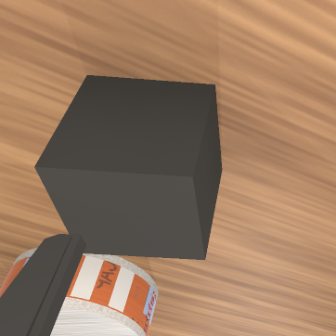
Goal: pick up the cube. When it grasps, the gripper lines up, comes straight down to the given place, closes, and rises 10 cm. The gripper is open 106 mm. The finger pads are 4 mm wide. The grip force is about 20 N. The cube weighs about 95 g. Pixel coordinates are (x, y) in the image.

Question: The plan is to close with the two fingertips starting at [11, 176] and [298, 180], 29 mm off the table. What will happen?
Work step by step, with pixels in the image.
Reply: Way in: clear.
The fingers overlap it by 19 mm from their tips.
Width at the pads: 47 mm
Once gripped, the pads press on it head-on.
Weight: about 95 g
Center of mass: [147, 168], 0 mm horizontally from the middle of where it's gripped
The pads can hold that.
Answer: It's held firmly, and lifts cleanly.
